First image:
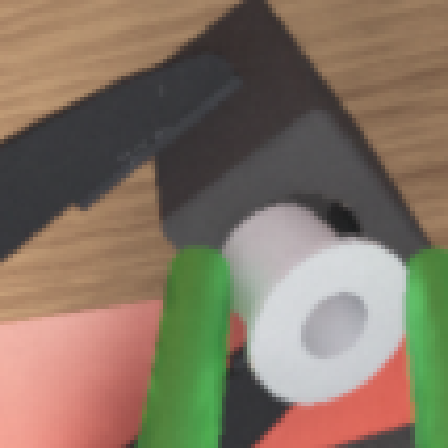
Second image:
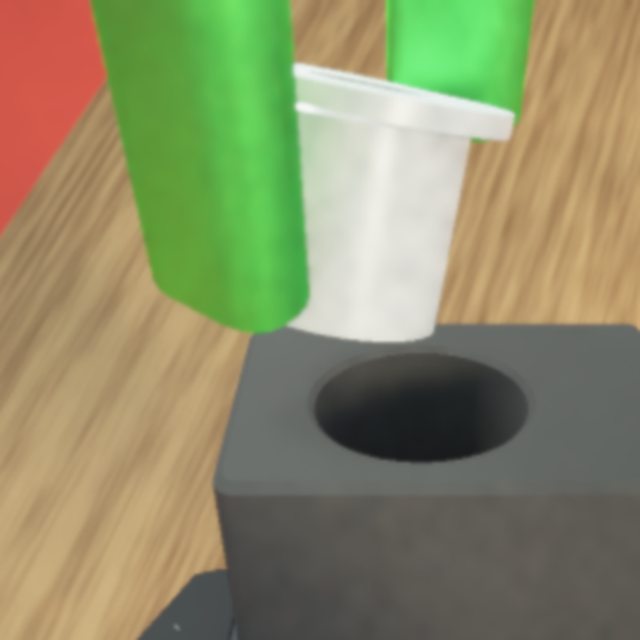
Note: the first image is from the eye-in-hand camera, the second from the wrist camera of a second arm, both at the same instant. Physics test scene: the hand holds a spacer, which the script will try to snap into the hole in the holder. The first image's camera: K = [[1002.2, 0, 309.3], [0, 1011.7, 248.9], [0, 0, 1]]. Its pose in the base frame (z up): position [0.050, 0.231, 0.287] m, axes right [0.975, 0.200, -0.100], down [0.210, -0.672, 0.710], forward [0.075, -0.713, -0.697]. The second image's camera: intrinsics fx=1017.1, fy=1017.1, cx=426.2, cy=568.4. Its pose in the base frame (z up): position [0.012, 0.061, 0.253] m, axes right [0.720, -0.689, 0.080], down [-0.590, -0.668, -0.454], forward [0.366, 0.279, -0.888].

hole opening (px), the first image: x=301, y=255
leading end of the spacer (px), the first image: x=274, y=260
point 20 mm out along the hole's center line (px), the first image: x=323, y=316
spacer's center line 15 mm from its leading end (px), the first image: x=317, y=307
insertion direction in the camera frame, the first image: [-0.19, -0.47, 0.86]
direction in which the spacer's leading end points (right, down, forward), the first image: [-0.46, -0.45, 0.76]
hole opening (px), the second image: x=421, y=399
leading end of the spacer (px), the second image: x=335, y=309
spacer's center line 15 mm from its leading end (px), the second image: x=358, y=149
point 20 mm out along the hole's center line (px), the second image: x=420, y=215
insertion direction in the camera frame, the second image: [0.00, 0.77, 0.64]
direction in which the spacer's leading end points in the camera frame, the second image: [-0.19, 0.88, 0.45]
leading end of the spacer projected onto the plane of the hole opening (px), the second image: x=341, y=408
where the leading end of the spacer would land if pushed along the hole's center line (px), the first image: x=264, y=228

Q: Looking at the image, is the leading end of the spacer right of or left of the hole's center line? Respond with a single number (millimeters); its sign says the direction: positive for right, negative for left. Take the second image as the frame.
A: -8.6

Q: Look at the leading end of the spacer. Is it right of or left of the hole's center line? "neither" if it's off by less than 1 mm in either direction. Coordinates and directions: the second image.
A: left

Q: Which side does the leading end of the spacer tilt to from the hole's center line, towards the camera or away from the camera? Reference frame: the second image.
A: towards

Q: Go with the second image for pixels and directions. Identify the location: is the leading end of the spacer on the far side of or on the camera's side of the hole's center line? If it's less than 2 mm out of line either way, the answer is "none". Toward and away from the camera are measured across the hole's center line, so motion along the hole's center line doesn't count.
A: none

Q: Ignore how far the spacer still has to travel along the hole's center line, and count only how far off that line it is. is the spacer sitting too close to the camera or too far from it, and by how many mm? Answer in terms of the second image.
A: too close to the camera, 1.6 mm

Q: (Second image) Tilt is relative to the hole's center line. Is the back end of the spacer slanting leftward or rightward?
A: It slants rightward.

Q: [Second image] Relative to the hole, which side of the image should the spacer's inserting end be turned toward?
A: Right

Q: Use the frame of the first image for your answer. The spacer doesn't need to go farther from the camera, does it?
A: Yes, it does.

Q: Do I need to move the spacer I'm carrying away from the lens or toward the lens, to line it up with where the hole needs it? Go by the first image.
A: I need to move it away from the lens.
